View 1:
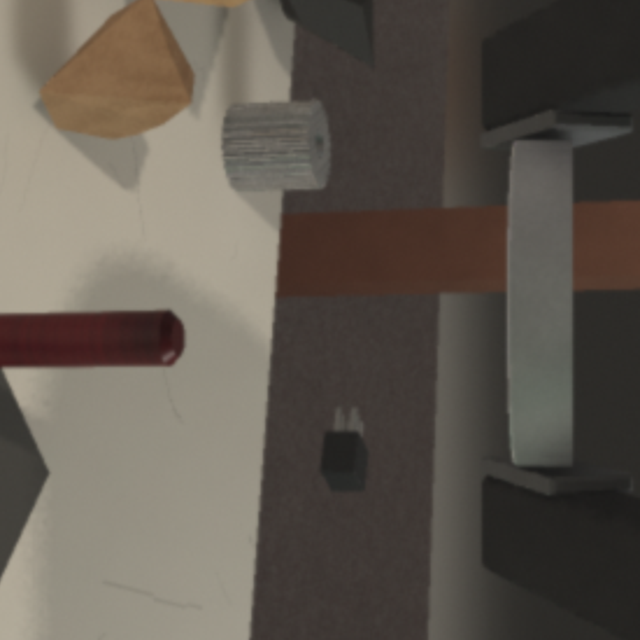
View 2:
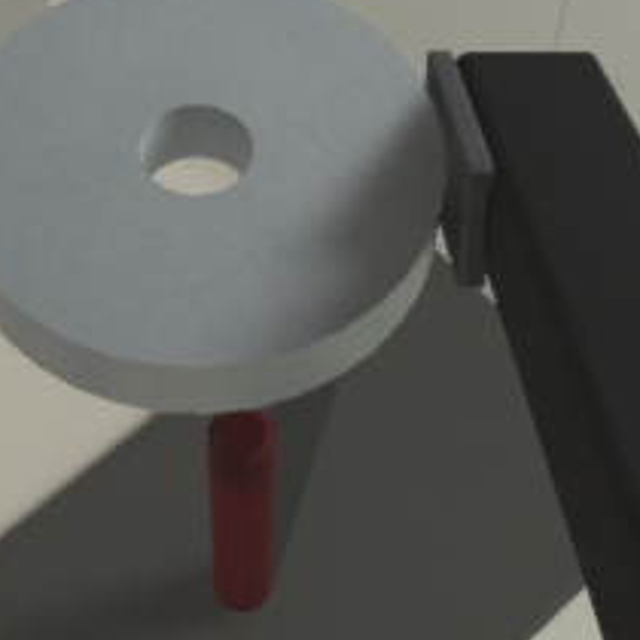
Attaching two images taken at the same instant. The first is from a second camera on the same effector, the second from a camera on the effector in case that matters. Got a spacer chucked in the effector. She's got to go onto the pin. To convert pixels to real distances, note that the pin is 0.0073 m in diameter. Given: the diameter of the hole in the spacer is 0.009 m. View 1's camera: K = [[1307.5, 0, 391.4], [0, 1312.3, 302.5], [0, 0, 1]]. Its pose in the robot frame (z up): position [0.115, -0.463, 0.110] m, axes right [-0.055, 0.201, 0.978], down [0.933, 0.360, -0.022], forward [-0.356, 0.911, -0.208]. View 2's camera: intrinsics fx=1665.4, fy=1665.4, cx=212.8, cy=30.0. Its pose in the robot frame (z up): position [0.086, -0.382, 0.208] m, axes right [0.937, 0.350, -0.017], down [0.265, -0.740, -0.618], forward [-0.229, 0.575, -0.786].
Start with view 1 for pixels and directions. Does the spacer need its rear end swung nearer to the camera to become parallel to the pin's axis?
yes
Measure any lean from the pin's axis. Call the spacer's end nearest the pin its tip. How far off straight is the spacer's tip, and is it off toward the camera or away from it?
4.0°, toward the camera
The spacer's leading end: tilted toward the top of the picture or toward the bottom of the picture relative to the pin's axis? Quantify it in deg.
1.2 degrees up
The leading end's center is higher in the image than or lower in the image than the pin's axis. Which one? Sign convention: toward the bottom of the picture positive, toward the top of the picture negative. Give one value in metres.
-0.0035
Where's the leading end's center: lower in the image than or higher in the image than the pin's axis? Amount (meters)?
0.0035 m higher
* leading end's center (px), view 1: (515, 303)
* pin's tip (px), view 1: (178, 337)
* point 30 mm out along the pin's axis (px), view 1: (406, 334)
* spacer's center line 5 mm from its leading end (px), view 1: (556, 303)
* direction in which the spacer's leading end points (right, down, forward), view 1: [-0.99, 0.00, 0.14]
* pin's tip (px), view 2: (241, 431)
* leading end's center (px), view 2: (196, 200)
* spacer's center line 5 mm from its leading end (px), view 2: (196, 163)
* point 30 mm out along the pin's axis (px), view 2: (240, 286)
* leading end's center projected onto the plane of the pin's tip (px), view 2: (207, 429)
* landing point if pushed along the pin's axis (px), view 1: (178, 310)
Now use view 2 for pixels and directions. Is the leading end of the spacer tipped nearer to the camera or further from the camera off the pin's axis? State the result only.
nearer
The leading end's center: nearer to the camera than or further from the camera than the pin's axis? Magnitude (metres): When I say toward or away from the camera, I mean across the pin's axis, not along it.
0.0004 m further
